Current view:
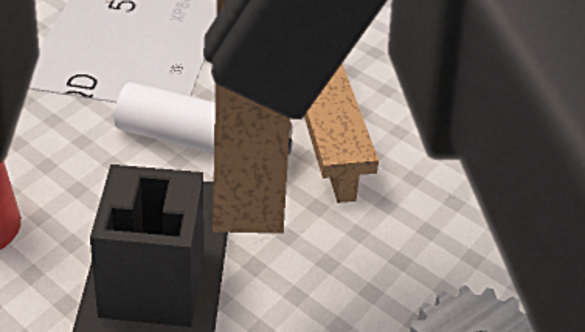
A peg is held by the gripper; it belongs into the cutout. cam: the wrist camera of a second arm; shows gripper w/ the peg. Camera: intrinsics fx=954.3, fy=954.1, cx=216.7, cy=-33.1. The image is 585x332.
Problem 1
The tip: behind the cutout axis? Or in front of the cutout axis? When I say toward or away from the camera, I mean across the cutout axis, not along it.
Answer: in front
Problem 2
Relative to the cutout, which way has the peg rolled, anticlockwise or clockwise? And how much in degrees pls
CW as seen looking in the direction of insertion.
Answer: anticlockwise, 5.0°
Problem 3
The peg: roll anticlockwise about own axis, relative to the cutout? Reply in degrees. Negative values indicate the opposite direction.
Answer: +5.0
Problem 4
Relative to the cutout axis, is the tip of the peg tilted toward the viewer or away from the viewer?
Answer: toward
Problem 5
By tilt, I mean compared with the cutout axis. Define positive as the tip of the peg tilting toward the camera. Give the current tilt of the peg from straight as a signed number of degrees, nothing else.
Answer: 7.0
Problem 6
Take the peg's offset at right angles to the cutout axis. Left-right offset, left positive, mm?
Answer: -22.2 mm
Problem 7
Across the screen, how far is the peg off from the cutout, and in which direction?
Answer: 22.2 mm to the right
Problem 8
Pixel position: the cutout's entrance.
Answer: (148, 203)
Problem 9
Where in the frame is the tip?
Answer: (247, 208)
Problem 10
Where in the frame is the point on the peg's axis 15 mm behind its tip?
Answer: (250, 153)
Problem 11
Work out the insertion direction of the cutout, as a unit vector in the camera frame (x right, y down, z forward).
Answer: [-0.01, 0.83, 0.56]
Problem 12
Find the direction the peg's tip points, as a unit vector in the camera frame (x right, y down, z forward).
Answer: [-0.01, 0.89, 0.45]
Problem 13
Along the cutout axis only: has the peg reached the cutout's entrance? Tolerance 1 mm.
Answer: no
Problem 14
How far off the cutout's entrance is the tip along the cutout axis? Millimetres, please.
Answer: 7.3 mm
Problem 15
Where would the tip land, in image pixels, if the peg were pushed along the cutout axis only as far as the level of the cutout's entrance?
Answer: (247, 231)
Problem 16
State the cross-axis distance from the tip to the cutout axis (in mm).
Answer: 23.8 mm
